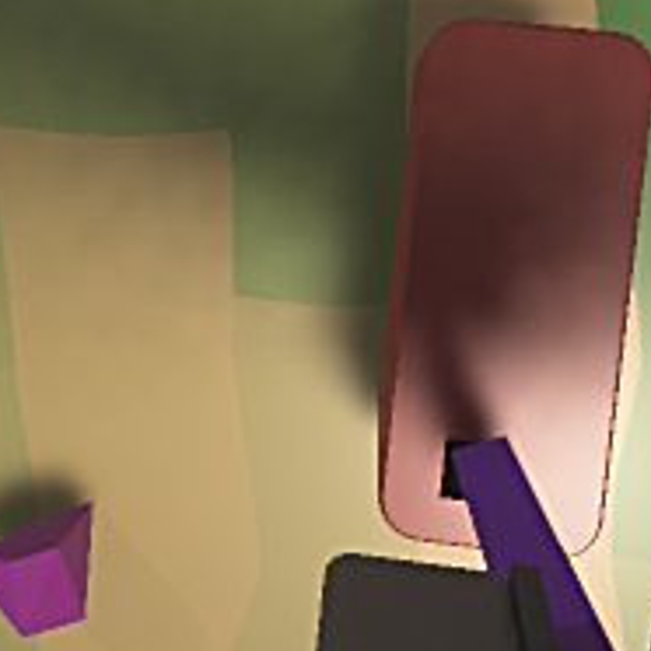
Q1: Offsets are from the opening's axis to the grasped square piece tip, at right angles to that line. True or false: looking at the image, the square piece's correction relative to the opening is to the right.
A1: False
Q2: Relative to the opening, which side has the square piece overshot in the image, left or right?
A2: Right
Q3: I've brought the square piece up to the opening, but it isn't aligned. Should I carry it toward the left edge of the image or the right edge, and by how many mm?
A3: The left edge, 1.7 mm
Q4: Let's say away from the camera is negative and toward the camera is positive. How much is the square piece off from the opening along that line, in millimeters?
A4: +1.5 mm
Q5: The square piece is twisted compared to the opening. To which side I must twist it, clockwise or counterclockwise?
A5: Clockwise
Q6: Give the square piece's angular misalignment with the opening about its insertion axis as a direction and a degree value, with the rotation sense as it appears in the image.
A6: anticlockwise 23 deg
